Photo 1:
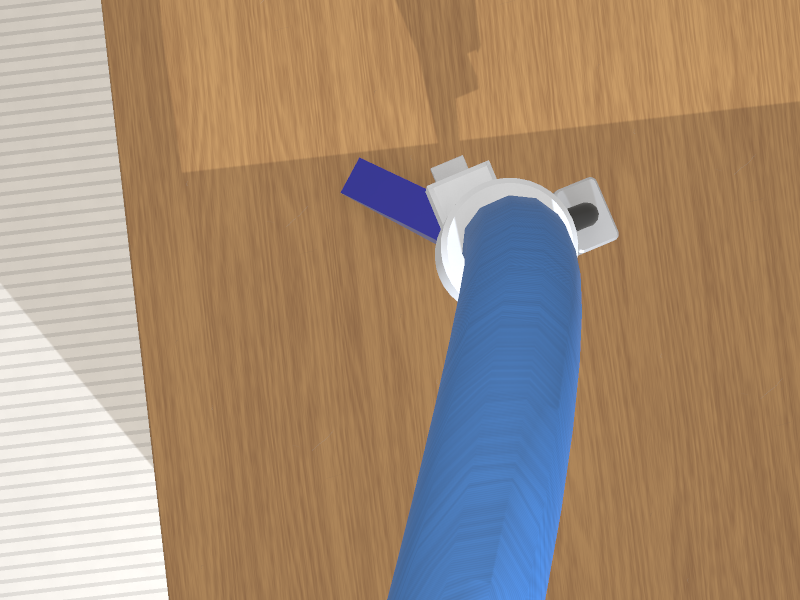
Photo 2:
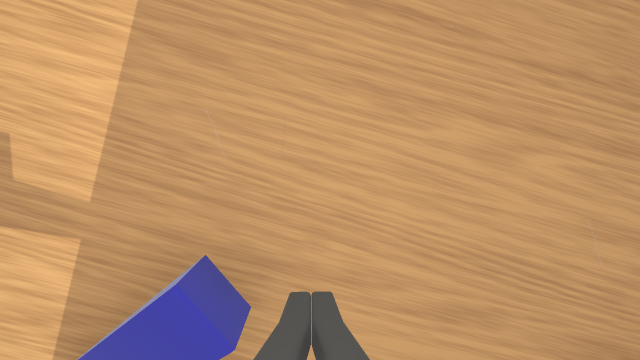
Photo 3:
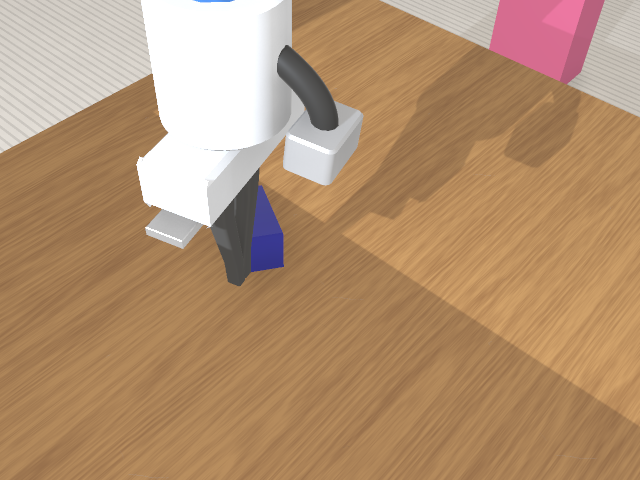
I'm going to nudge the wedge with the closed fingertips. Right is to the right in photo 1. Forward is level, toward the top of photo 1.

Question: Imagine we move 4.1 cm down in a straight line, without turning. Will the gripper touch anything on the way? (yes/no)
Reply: yes
